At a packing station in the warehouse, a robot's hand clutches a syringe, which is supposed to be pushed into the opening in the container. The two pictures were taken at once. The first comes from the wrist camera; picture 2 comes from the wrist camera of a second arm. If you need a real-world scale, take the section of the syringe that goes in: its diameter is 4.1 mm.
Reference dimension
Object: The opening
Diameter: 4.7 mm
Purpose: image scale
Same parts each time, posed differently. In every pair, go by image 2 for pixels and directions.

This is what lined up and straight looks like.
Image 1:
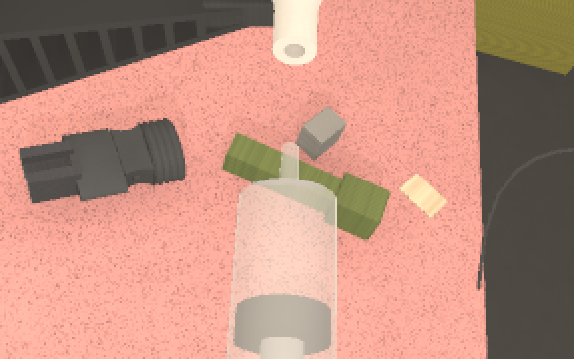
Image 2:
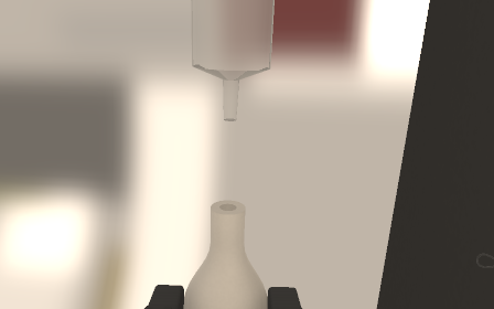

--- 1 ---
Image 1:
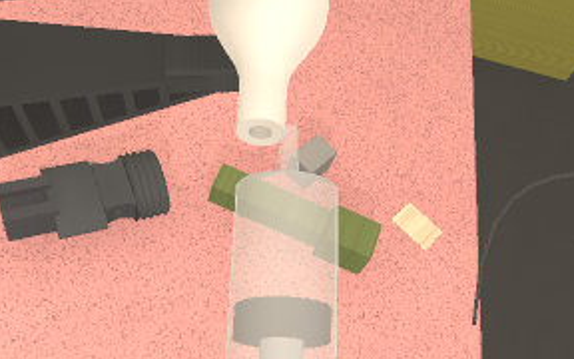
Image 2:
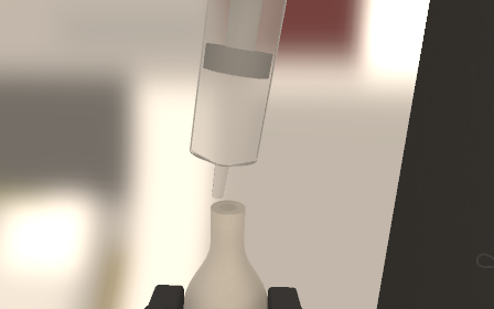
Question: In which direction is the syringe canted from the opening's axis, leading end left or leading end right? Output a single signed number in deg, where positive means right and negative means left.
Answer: -7

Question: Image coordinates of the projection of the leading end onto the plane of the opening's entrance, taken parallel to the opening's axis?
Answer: (217, 198)

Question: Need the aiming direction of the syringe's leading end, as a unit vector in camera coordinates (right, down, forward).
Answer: [-0.16, 0.92, 0.35]
